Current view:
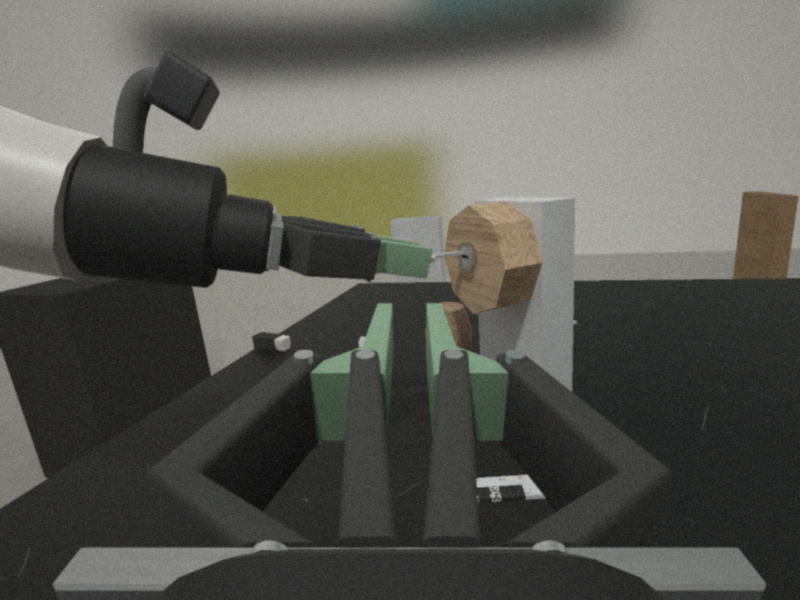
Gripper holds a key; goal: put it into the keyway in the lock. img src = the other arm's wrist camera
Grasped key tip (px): x=462, y=252
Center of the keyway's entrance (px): x=465, y=256
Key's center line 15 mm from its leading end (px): x=442, y=255
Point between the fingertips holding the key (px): x=422, y=259
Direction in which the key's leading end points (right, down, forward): [0.94, -0.16, 0.30]
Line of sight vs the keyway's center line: 59 degrees

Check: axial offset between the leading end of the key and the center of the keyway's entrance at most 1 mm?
Yes
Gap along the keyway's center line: 0.3 mm
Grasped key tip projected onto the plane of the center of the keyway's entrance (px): x=462, y=252
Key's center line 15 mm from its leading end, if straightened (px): x=443, y=255

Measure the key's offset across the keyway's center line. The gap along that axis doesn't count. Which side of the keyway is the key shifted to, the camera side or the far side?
The far side, 2.1 mm.

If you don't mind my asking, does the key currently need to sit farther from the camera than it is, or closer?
closer

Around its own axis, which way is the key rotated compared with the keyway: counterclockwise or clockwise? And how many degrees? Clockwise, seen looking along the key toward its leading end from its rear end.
Can't tell exactly from this view: probably between 6 degrees clockwise and 32 degrees counterclockwise. I'd look again from closer, or from another side.

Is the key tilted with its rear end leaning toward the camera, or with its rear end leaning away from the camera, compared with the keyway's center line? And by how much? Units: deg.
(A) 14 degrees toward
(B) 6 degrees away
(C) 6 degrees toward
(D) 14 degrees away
B
